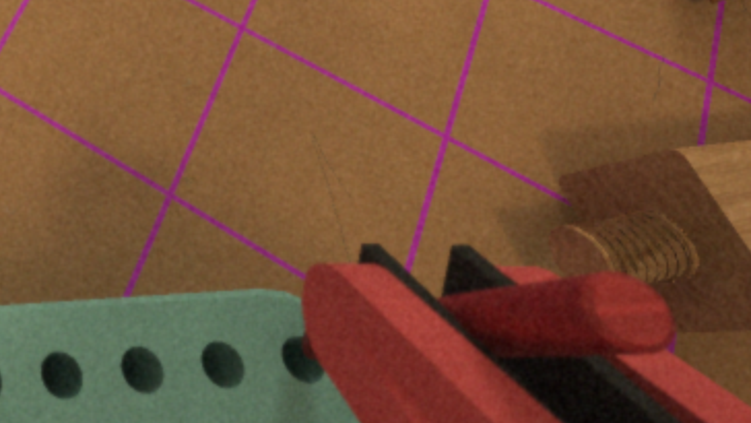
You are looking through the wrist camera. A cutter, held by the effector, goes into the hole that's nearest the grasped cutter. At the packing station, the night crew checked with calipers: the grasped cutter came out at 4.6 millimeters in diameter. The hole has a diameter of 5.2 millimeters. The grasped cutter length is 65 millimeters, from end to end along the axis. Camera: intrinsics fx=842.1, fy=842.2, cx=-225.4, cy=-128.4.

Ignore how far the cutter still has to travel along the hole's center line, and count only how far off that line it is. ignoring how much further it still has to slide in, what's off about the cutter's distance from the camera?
it's too far
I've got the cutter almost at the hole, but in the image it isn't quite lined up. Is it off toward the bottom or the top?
top
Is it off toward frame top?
Yes
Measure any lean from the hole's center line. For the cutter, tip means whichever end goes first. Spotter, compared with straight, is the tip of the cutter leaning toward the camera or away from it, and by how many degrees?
Away from the camera, 12°
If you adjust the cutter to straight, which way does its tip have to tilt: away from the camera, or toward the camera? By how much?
Toward the camera, 12 degrees
